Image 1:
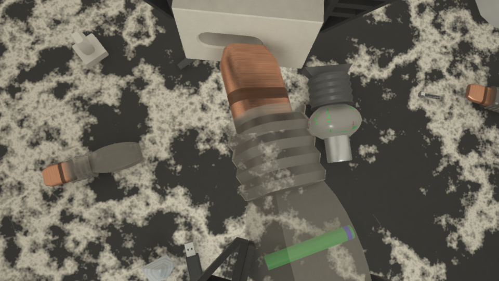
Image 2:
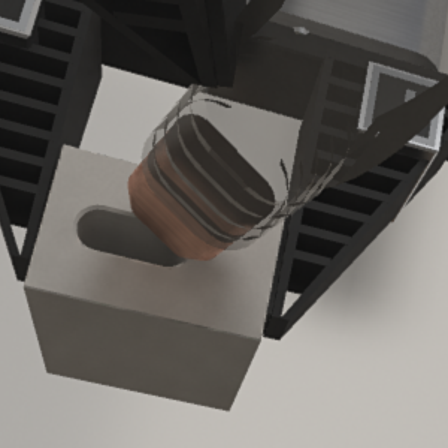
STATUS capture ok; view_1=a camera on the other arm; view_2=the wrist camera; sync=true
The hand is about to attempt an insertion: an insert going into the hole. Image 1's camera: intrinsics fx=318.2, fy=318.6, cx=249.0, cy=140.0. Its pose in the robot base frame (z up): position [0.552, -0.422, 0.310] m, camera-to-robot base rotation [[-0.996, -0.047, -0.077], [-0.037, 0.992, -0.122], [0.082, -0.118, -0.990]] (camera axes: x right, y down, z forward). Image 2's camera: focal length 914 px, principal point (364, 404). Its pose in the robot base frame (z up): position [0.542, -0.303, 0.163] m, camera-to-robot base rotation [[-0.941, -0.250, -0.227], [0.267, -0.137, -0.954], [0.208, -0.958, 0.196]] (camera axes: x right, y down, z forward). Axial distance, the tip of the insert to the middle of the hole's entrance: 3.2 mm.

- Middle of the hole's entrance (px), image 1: (229, 42)
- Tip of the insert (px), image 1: (245, 49)
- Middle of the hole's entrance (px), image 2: (133, 236)
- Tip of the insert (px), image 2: (165, 224)
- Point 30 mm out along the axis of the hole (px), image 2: (136, 150)
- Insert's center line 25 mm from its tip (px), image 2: (223, 169)
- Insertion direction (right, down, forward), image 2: [-0.25, 0.25, 0.94]
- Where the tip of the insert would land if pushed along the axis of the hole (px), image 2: (164, 232)
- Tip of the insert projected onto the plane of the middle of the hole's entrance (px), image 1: (246, 39)
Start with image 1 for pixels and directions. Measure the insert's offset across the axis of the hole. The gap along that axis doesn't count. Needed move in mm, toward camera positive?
-2.4 mm
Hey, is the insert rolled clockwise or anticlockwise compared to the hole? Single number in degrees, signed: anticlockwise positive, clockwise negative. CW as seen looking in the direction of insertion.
-26
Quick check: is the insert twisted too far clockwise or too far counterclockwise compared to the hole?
clockwise
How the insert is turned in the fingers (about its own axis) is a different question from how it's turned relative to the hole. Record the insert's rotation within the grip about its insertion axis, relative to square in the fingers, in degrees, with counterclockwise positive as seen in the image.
-29°
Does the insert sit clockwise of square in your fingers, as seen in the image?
Yes
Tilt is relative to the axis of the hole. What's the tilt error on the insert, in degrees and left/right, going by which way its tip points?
18° left
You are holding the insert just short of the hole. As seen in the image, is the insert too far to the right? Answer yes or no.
Yes
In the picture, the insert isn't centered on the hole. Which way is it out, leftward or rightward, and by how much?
Rightward, 4.9 mm
